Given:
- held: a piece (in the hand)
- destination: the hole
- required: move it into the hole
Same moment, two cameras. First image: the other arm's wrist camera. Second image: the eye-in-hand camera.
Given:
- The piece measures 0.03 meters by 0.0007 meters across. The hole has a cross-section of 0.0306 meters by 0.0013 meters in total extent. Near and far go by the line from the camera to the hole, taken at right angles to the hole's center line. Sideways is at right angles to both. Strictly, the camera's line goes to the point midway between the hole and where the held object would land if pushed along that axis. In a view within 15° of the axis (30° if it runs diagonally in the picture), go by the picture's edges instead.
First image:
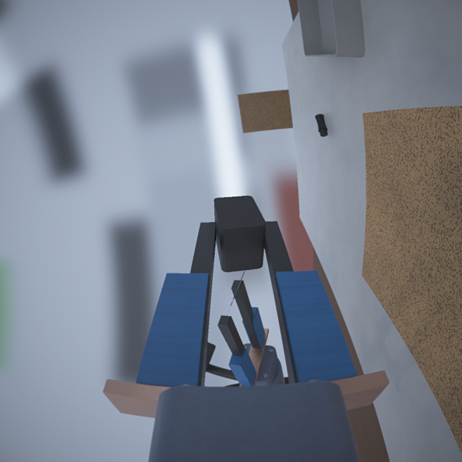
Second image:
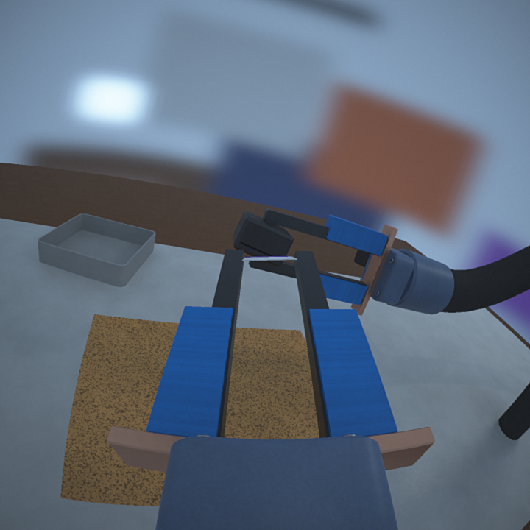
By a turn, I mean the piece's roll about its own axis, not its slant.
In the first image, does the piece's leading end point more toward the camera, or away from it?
Toward
